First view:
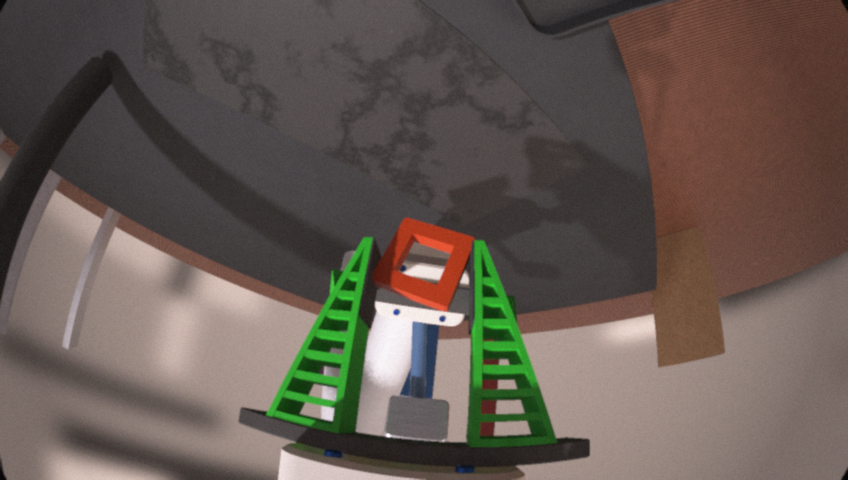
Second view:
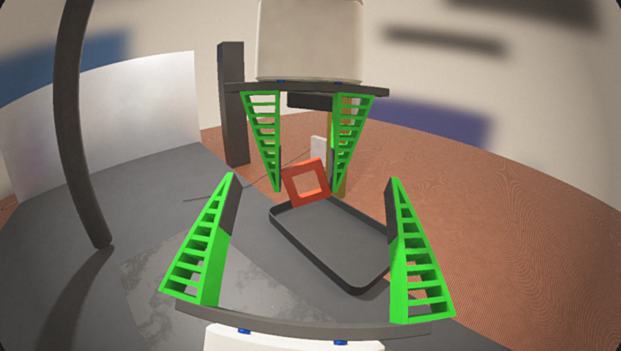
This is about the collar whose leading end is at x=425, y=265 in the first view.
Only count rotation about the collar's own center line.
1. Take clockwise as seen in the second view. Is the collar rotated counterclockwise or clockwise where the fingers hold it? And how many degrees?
counterclockwise, 19°
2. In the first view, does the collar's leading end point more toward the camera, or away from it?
away
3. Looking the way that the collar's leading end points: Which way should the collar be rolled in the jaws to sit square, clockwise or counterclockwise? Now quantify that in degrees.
counterclockwise, 19°
